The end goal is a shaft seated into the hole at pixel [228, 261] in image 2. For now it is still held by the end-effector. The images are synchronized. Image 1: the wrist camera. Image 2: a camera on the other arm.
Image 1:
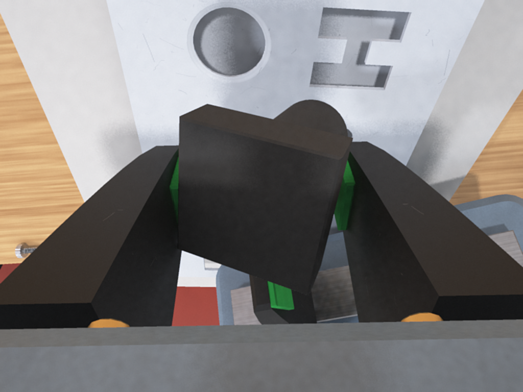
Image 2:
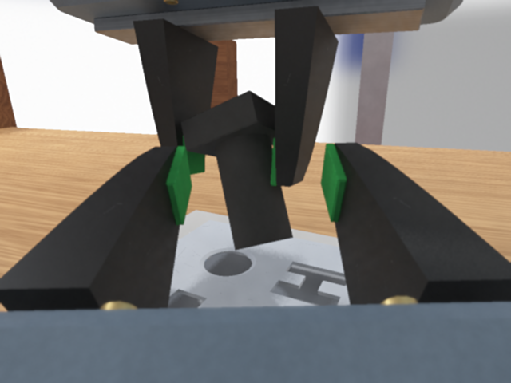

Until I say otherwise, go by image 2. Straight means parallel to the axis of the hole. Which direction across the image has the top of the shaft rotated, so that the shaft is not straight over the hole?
Left
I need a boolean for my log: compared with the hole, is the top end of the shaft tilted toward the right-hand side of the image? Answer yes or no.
no
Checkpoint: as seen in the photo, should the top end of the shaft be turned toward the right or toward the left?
right
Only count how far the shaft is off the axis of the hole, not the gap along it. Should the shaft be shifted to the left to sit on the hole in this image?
Yes
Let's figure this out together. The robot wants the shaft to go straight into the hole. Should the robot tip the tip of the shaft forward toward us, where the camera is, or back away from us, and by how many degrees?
Back away from us, 28.5 degrees.
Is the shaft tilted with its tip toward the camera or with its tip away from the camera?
It's tilted 28.5° with its tip toward the camera.
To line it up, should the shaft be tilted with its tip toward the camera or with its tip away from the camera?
Tilt it 28.5° with its tip away from the camera.
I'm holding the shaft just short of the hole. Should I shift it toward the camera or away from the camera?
I should shift it away from the camera.
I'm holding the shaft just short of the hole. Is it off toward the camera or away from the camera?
It's off toward the camera.
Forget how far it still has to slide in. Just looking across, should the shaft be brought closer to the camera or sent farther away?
farther away
